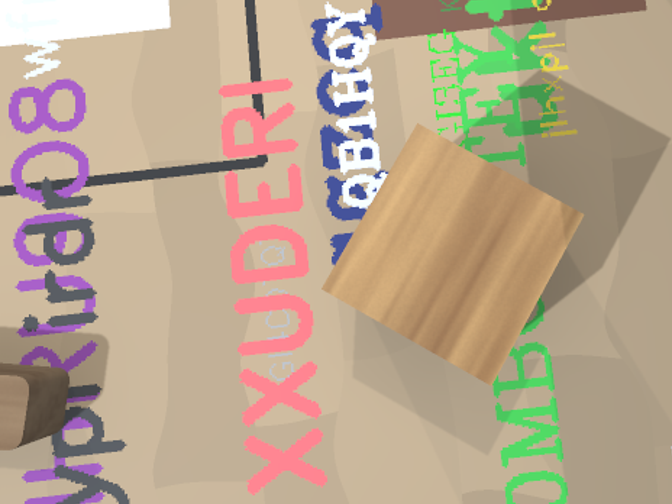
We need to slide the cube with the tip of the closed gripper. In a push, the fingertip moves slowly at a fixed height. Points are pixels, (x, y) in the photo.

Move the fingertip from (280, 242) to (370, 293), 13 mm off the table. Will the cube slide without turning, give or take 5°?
No
